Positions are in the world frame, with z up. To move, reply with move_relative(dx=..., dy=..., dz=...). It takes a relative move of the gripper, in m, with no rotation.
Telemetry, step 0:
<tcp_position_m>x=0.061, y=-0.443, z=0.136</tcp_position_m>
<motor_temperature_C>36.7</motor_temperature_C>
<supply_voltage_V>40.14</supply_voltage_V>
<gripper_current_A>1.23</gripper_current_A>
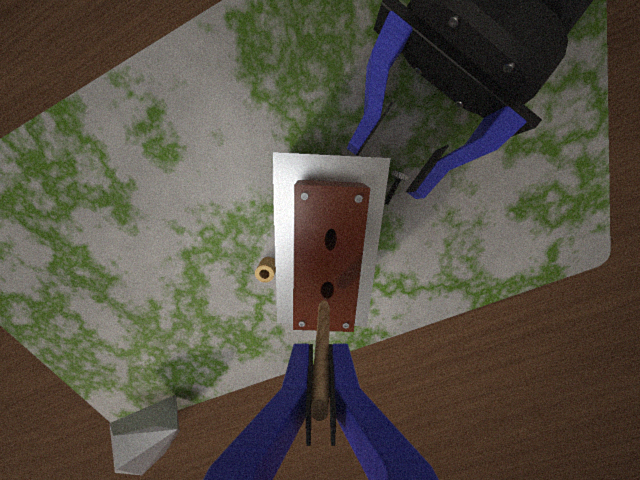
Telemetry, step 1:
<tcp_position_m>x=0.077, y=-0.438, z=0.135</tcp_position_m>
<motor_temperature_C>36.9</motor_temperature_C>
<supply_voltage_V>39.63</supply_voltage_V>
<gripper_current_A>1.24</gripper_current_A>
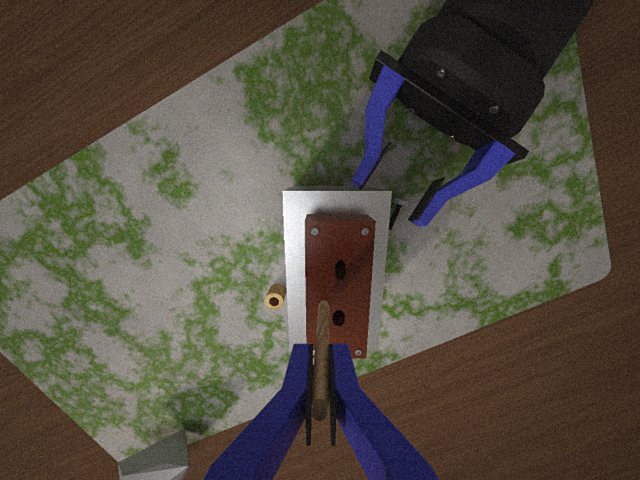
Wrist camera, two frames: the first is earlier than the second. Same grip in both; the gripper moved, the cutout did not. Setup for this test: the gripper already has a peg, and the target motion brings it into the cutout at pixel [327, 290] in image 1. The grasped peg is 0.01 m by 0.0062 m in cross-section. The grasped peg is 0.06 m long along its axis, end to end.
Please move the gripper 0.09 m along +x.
move_relative(dx=0.090, dy=0.000, dz=0.000)
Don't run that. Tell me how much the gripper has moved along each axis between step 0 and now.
x=0.016, y=0.005, z=-0.001
